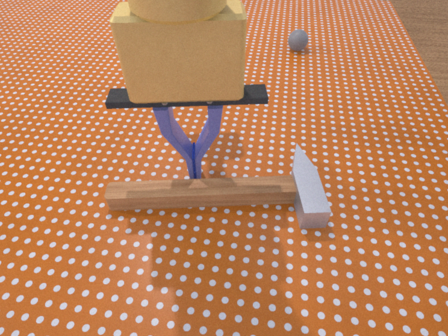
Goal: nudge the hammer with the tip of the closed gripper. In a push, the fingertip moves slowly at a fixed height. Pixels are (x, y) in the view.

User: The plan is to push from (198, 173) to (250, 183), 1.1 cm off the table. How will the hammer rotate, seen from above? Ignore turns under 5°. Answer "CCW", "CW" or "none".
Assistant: CCW
